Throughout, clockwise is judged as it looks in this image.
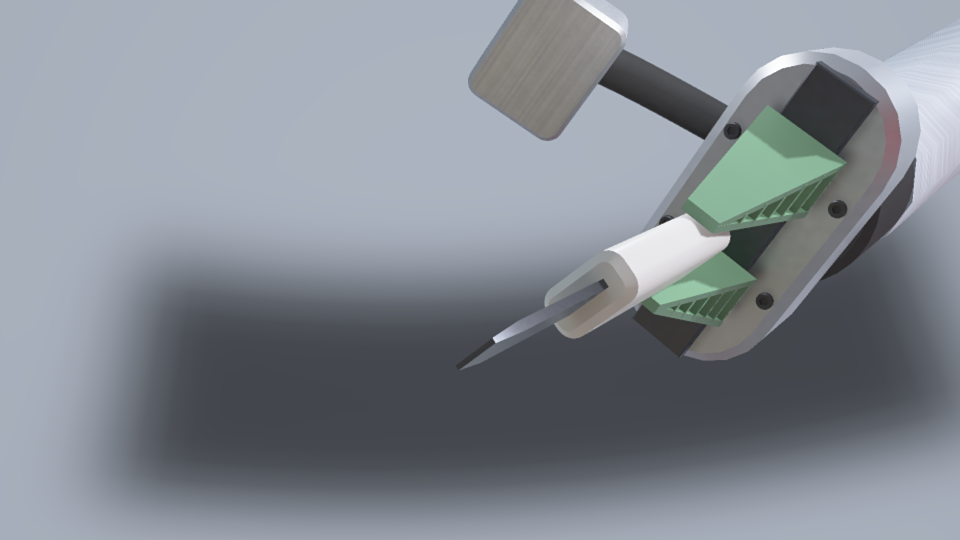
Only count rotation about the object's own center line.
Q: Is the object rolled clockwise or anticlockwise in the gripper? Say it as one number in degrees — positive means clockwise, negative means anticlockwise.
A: 17.6
